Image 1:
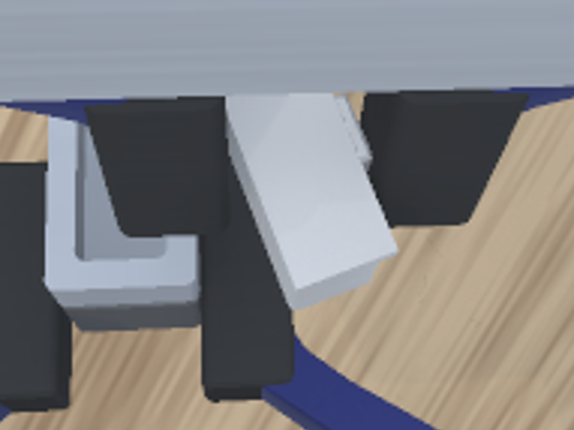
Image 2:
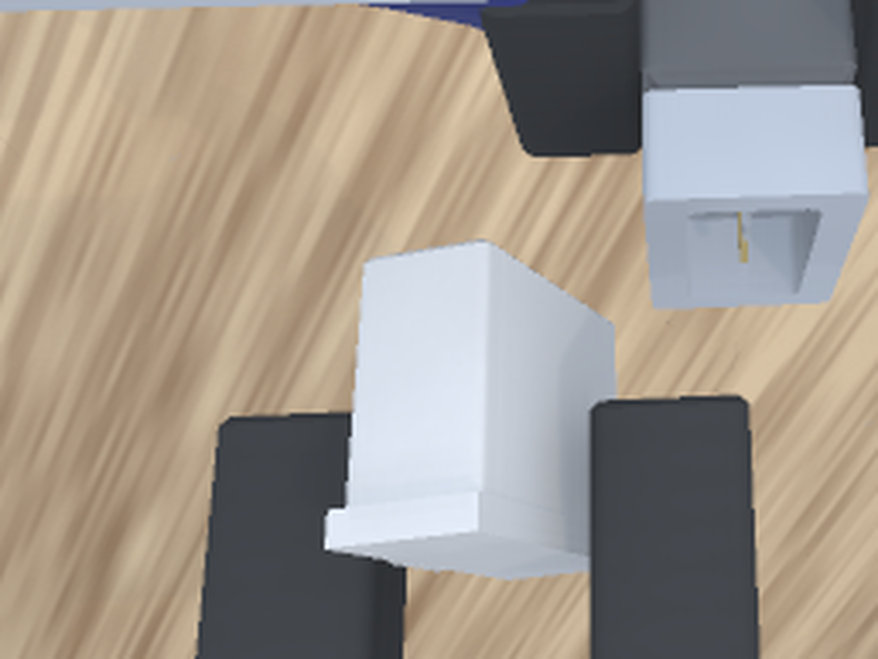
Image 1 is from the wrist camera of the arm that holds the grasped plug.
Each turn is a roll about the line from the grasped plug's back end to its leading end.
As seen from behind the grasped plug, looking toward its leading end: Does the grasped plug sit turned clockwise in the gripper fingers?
no
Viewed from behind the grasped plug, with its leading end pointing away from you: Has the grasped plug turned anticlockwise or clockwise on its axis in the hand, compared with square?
anticlockwise
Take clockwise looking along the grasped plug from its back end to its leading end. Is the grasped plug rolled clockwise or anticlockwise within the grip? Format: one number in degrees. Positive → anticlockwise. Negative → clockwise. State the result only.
18.6
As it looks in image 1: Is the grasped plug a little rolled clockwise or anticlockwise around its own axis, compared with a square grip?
anticlockwise
